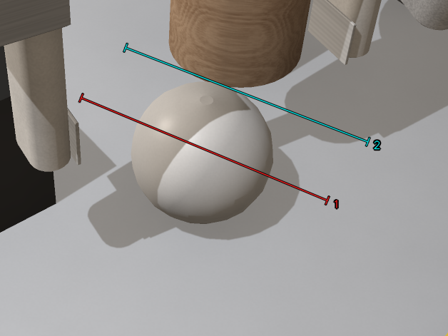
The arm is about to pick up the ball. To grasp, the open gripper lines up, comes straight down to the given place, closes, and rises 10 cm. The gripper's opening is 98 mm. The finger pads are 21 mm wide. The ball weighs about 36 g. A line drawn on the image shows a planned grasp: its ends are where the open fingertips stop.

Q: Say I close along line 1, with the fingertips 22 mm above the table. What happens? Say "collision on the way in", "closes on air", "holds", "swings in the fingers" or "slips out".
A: holds
